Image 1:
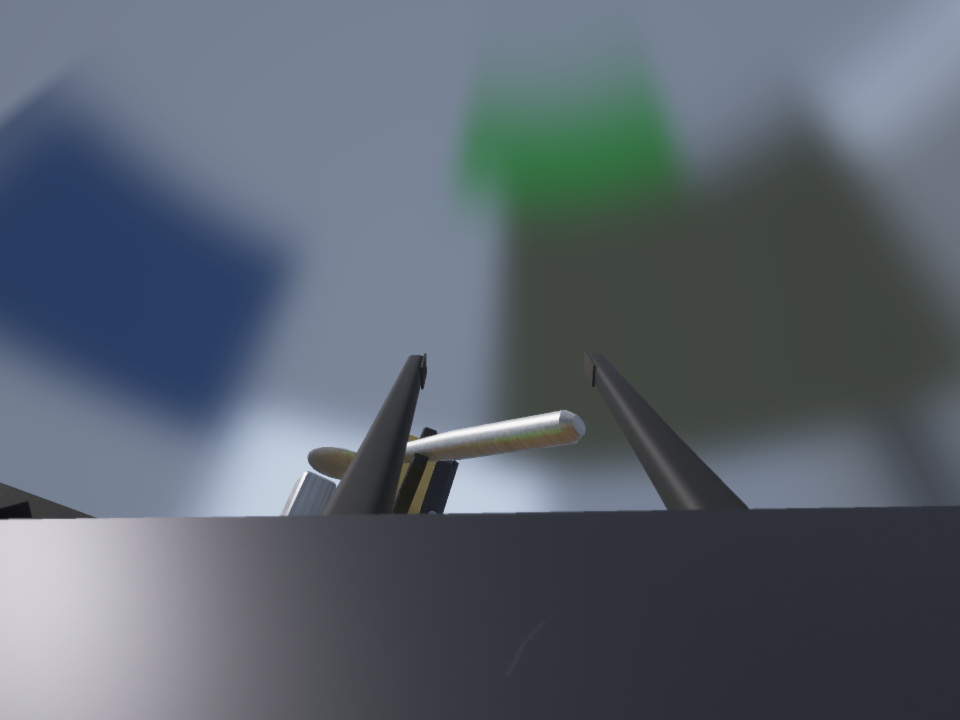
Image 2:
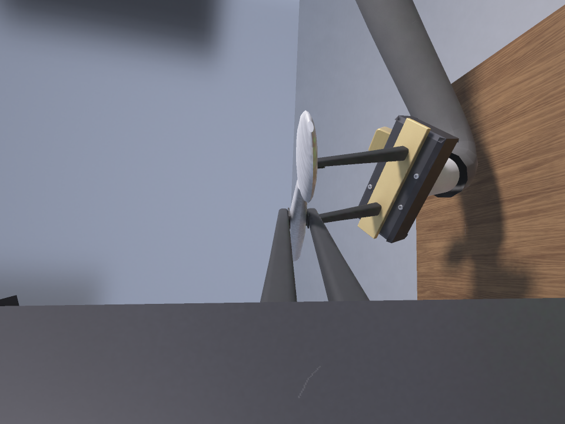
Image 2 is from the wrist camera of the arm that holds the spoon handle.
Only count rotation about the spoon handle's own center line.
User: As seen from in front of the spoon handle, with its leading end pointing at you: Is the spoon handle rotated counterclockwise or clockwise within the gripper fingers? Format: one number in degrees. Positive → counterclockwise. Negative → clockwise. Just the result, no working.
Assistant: -5

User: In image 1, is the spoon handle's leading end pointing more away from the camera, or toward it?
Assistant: Toward

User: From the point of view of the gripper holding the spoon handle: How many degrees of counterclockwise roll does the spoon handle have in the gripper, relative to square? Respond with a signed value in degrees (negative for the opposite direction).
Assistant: 5
